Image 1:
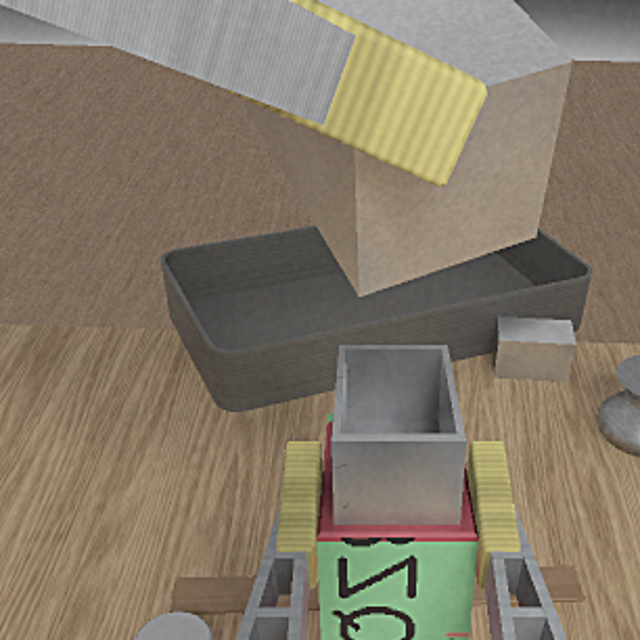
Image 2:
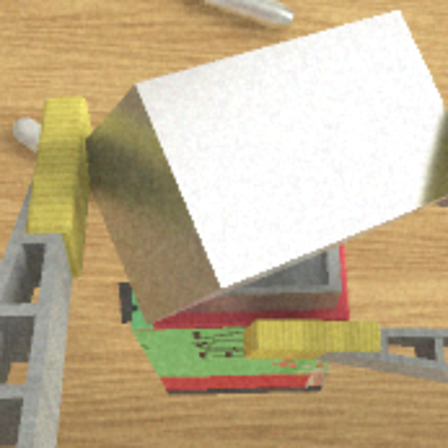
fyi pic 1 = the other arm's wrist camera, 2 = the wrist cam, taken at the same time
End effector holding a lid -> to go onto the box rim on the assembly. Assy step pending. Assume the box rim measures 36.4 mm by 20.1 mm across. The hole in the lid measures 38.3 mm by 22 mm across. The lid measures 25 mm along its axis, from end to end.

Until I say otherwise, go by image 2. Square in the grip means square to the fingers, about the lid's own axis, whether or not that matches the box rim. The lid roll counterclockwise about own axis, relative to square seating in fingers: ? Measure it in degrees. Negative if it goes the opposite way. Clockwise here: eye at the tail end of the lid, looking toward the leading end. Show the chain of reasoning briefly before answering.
Across its leading end, its midline runs from (200, 113) to (270, 274)
Square in the fingers, that would run from (232, 110) to (237, 279)
So it's rolled about 24° counterclockwise
=> +24

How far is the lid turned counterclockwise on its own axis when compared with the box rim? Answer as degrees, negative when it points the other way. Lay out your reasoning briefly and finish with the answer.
Across its leading end, its midline runs from (200, 113) to (270, 274)
Matched to the box rim, that would run from (232, 110) to (237, 279)
So it's rolled about 24° counterclockwise
=> +24

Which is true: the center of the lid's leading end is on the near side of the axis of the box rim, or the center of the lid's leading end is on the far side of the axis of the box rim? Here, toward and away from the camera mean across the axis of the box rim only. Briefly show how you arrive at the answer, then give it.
Image 2: leading end at (235, 192), box rim at (236, 239)
Image 1: leading end at (382, 172), box rim at (395, 388)
Let g be the gap along the axis, d the offset away from image 2's camera, and s the offset to the right in image 2
s ≈ 0.1 mm
In image 2 it looks 7.0 mm out along the axis: 0.27 g + 0.96 d = 7.0
In image 1 it looks 30.9 mm out along the axis: 0.9 g + 0.02 d - 0.43 s = 30.9
Solving: g = 34.4 mm, d = -2.4 mm
=> Near side

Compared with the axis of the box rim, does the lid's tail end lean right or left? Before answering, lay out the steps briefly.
Leading end at (235, 192)
20 mm back along its center line: (299, 148)
If it were straight, that would be at (232, 143)
The difference has a component of 67.5 px right
At about 7.68 px/mm, that's 67.5 / 7.68 = 8.8 mm
Its tail end leans asin(8.8 / 20) = 26° that way, so its leading end points left
=> Right

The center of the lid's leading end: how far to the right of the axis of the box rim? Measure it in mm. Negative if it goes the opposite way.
+0.1

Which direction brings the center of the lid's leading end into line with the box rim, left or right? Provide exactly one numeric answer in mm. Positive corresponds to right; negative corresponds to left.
-0.1

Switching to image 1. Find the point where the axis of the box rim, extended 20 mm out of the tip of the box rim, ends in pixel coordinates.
(398, 270)

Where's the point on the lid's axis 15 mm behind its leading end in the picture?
(382, 73)

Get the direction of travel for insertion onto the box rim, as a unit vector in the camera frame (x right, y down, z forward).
[0.00, 0.83, 0.55]

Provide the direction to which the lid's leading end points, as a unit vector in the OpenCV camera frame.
[0.01, 0.50, 0.86]

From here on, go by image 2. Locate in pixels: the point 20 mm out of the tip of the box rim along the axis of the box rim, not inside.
(235, 206)

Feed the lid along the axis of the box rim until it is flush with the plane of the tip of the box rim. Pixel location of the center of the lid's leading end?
(238, 253)

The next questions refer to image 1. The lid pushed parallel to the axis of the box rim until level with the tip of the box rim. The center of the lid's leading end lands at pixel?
(380, 388)
